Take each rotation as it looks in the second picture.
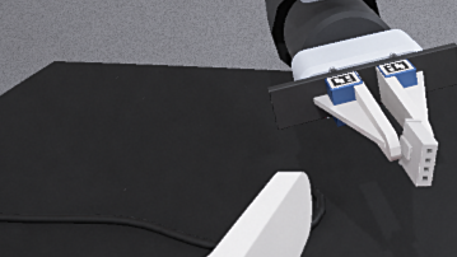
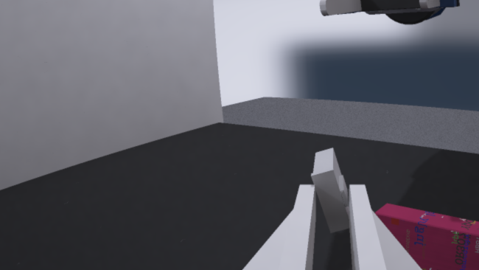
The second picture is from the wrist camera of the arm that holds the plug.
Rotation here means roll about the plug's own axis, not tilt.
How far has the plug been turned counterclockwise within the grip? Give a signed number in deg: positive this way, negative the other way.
+17

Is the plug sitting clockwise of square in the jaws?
No

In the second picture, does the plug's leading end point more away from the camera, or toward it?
Away

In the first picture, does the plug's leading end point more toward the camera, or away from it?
Toward
